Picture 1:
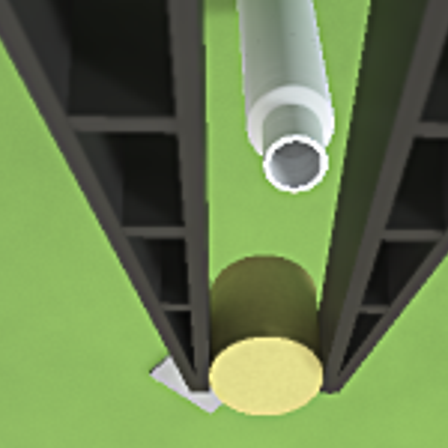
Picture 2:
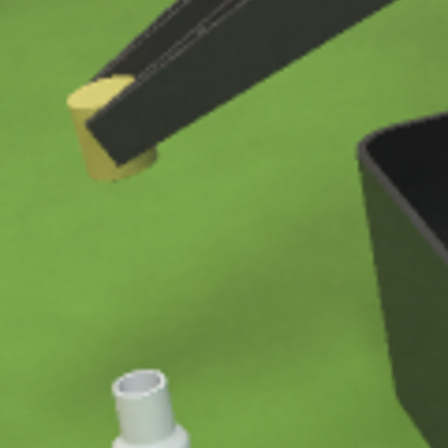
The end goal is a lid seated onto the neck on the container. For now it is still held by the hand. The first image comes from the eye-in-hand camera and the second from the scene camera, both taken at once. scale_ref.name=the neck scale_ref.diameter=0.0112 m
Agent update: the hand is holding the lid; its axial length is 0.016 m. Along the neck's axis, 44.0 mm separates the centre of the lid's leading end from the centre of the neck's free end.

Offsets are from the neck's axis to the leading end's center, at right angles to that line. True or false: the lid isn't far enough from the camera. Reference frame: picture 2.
False
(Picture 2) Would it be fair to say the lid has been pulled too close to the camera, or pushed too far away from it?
pushed
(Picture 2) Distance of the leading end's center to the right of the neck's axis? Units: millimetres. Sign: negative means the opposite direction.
+4.8
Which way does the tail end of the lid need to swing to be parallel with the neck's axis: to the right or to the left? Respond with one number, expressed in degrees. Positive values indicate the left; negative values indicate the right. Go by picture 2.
-5
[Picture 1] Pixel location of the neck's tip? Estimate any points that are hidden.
[295, 164]
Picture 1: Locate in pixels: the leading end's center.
[263, 294]
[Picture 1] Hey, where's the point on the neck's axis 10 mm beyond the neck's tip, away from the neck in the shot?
[299, 196]
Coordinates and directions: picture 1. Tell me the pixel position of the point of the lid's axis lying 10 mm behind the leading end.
[265, 344]
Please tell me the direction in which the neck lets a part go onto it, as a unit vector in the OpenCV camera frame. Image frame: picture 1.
[-0.06, -0.71, 0.71]
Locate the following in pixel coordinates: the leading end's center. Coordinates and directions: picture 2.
[123, 164]
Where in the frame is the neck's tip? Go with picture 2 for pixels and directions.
[139, 383]
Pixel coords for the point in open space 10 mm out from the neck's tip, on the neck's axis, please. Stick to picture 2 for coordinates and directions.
[131, 338]
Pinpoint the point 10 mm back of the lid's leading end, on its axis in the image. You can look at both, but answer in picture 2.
[110, 120]
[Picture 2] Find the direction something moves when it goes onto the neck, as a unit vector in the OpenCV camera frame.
[0.17, 0.97, 0.20]
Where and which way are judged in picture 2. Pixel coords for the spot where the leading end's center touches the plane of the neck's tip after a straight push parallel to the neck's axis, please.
[159, 360]
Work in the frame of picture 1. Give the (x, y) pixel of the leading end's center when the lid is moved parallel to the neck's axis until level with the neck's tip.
[251, 137]
